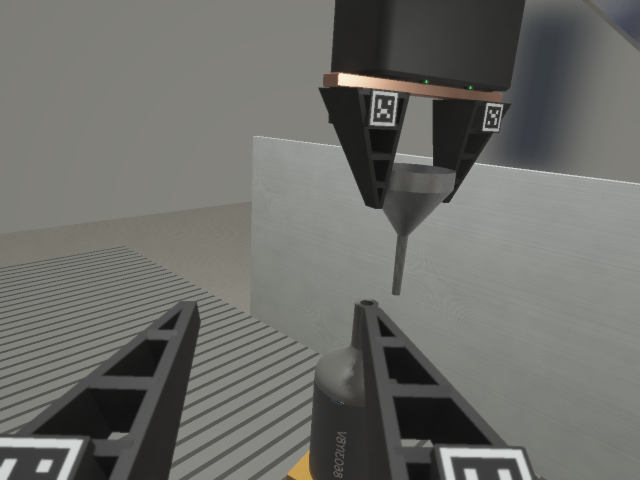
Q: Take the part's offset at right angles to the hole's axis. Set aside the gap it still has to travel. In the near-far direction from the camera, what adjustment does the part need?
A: Move it nearer the camera.
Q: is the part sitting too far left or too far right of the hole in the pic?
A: too far right
